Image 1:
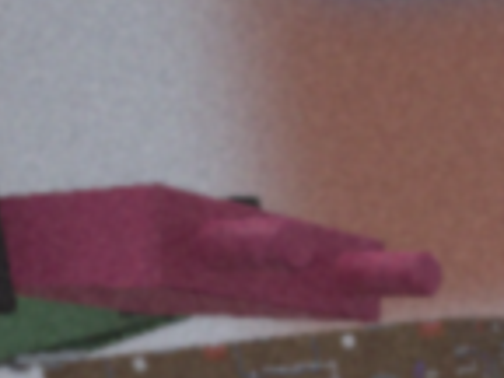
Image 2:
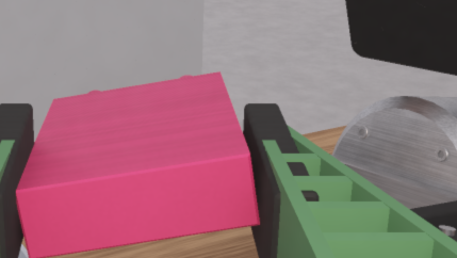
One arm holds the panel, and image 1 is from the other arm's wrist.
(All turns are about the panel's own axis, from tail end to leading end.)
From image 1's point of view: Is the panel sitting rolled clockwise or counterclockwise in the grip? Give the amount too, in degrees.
10 degrees clockwise
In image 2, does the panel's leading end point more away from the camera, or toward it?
away
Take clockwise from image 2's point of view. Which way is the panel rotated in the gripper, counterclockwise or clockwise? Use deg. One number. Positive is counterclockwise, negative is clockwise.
+10
